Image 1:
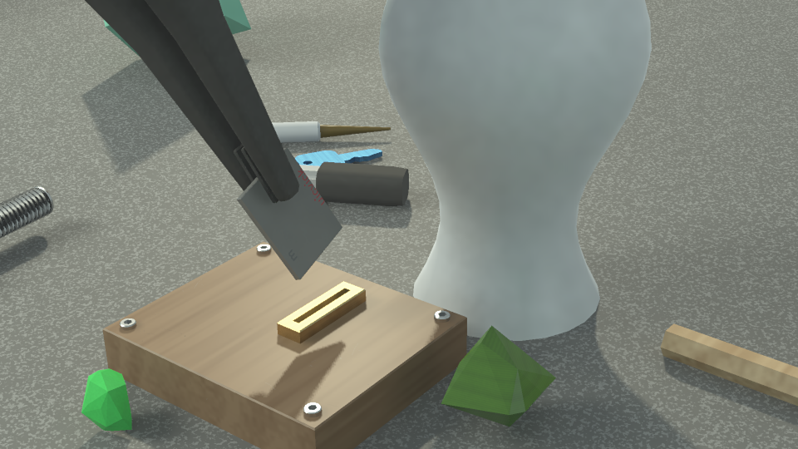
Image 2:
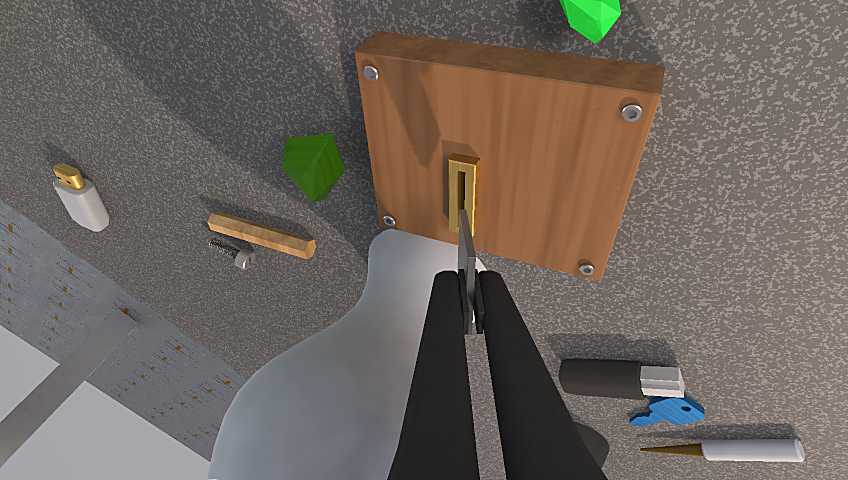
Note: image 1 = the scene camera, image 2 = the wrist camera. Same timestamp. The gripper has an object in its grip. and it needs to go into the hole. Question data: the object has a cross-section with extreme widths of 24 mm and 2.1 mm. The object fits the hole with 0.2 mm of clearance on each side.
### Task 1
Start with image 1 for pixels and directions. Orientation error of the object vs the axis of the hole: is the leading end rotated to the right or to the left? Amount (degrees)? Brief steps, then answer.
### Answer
Leading end at [319, 253]
20 mm back along its center line: [284, 203]
If it were straight, that would be at [316, 194]
The difference has a component of 33.1 px to the left
At about 3.36 px/mm, that's 33.1 / 3.36 = 9.9 mm
Its back end leans asin(9.9 / 20) = 30° that way, so its leading end points to the right
So: right, 30°
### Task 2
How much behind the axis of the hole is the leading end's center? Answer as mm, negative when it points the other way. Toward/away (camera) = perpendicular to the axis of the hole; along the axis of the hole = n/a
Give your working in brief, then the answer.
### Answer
Image 1: leading end at [319, 253], hole at [322, 305]
Image 2: leading end at [461, 244], hole at [461, 201]
Let g be the gap along the axis, d the offset away from image 1's camera, and s the offset to the right in image 1
s ≈ 0.1 mm
In image 1 it looks 15.7 mm out along the axis: 0.86 g + 0.51 d = 15.7
In image 2 it looks 6.6 mm across the axis (right is positive): 0.89 d - 0.46 s = 6.6
Solving: g = 13.8 mm, d = 7.5 mm
So: 7.5
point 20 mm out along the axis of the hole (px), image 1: [319, 247]
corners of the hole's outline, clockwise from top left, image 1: [292, 320], [344, 287], [350, 290], [298, 323]
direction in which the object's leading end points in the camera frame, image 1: [0.50, 0.75, 0.42]
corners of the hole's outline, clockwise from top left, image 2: [457, 170], [465, 172], [464, 228], [457, 226]
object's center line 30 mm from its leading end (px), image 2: [469, 293]
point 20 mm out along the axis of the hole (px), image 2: [439, 241]
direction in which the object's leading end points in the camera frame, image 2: [0.00, -0.43, 0.90]
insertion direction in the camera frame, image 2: [0.37, -0.67, 0.65]
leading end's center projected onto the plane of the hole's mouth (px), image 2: [474, 216]
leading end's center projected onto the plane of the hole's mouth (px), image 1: [321, 293]
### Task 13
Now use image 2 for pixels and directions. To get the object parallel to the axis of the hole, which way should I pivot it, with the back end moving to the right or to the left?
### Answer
left
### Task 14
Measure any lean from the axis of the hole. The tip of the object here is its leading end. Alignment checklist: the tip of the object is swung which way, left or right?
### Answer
left
